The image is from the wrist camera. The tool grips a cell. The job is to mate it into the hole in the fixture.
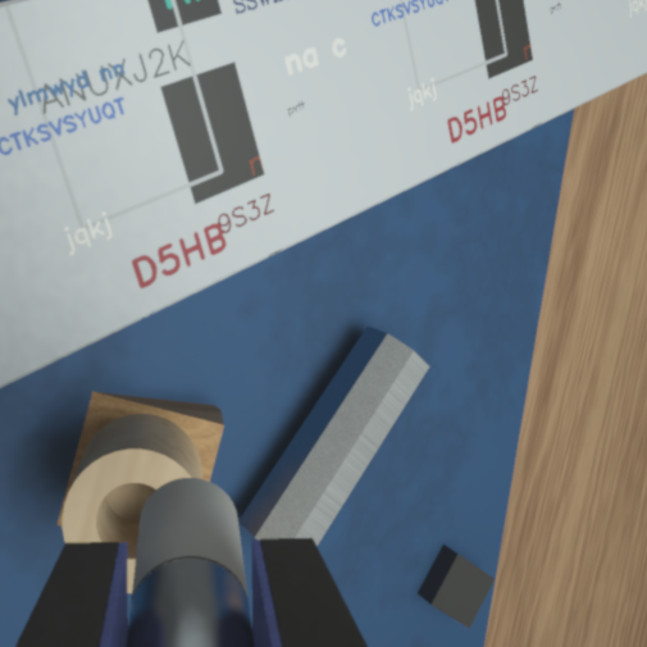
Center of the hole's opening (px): [134, 521]
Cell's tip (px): [188, 522]
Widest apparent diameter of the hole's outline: 77 px
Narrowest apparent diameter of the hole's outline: 75 px
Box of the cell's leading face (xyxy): [140, 476, 237, 567]
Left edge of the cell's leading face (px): [140, 519]
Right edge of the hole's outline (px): [172, 523]
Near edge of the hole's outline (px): [137, 482]
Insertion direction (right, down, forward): [-0.03, 0.02, 1.00]
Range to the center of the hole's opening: 15.1 cm
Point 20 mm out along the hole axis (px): [126, 574]
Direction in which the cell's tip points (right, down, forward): [-0.03, -0.11, 0.99]
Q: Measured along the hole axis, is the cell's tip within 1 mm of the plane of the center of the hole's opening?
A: No
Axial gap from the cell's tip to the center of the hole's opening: 33.6 mm
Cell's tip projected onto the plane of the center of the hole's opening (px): [187, 445]
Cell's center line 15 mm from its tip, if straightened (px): [190, 575]
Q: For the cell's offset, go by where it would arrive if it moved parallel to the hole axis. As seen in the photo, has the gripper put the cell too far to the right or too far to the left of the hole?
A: It has put it too far to the right.
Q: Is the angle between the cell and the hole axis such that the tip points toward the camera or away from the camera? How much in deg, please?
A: Toward, 8°
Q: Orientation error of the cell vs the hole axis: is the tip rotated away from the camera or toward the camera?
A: Toward
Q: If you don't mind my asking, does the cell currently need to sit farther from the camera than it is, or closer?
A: farther
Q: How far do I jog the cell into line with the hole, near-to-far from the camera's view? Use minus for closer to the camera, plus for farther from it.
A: +15.0 mm
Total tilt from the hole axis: 8°
